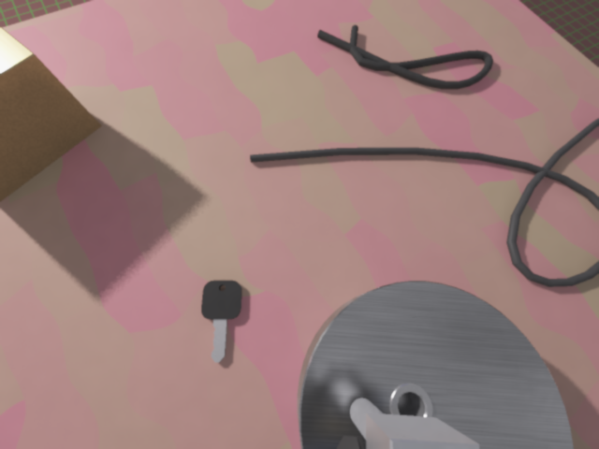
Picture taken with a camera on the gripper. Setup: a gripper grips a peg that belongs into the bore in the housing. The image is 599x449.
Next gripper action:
Shift the peg 23.8 mm right and 0.9 mm up in the image. Then push it straight in.

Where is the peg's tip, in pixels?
(362, 412)

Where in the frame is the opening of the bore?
(412, 408)

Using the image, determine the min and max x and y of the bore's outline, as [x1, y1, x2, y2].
[398, 392, 425, 424]

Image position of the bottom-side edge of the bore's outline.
(413, 424)

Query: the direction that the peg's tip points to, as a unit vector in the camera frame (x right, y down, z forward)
[-0.06, 0.32, 0.95]

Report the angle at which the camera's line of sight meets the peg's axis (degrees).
20

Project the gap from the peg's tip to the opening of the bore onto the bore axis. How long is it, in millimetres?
2.3 mm
